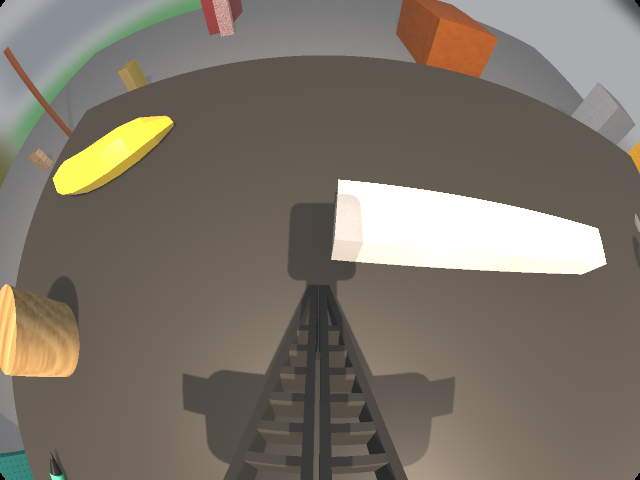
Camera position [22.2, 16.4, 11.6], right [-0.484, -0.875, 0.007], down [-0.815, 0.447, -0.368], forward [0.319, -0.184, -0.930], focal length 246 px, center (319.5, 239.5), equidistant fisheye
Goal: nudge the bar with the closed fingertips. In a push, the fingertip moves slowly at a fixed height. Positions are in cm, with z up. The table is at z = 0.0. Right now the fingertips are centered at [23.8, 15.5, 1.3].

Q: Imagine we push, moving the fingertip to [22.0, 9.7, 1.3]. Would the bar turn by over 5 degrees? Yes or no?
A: No
